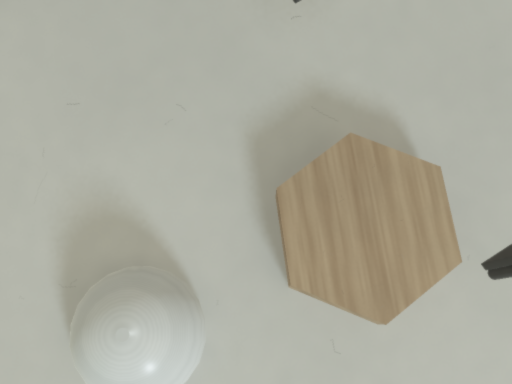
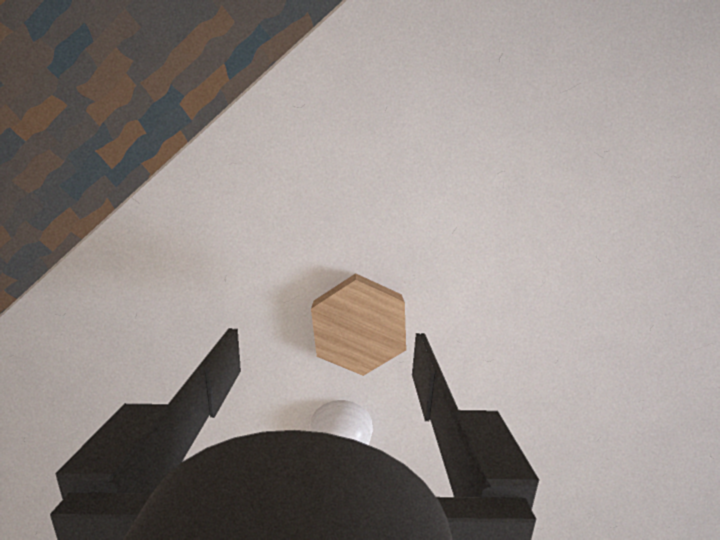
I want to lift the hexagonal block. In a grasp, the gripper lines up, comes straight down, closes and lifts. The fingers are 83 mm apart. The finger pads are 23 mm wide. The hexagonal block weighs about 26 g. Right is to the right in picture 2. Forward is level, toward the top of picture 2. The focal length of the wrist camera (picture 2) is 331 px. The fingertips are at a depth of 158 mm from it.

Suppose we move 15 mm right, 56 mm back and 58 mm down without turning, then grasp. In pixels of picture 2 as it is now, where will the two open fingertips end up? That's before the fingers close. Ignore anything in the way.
(298, 378) and (417, 380)

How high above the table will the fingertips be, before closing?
9 mm

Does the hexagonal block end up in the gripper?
No.
